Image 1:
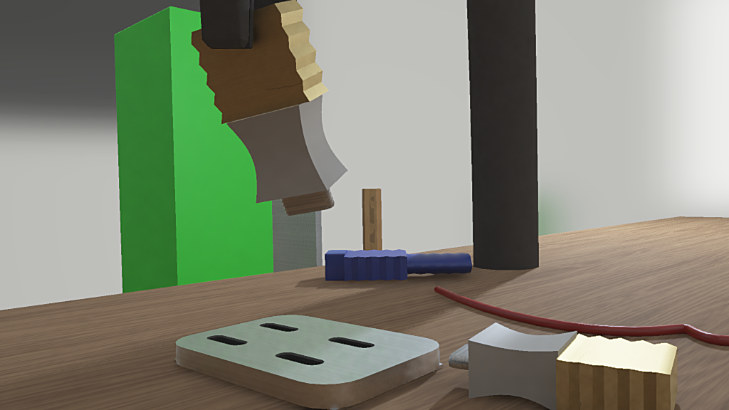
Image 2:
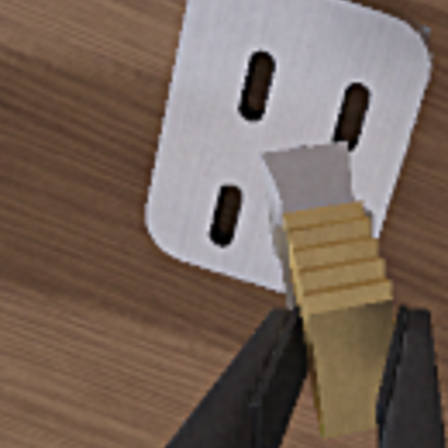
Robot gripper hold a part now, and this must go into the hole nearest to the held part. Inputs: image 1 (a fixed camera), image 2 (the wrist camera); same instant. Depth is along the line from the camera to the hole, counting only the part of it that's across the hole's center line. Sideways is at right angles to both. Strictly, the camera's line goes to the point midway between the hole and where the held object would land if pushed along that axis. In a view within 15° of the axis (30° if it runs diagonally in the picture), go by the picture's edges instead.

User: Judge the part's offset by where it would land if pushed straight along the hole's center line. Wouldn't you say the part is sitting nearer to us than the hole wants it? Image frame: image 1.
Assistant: Yes
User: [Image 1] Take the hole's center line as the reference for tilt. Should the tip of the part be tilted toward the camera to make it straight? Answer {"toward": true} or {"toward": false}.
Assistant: {"toward": true}
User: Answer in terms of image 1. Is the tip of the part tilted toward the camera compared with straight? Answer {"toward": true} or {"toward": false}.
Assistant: {"toward": false}
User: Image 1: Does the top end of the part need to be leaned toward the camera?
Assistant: No
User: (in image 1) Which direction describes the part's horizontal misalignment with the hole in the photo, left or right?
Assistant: Right
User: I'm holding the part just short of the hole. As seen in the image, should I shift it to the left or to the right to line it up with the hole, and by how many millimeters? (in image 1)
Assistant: To the left, 5 mm
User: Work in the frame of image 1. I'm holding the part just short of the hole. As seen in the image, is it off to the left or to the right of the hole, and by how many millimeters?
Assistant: To the right, 5 mm
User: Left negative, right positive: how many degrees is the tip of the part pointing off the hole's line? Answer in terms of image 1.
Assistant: 17.2°
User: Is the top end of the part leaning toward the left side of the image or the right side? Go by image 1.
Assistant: Left side
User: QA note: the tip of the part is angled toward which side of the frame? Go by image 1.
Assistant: Right
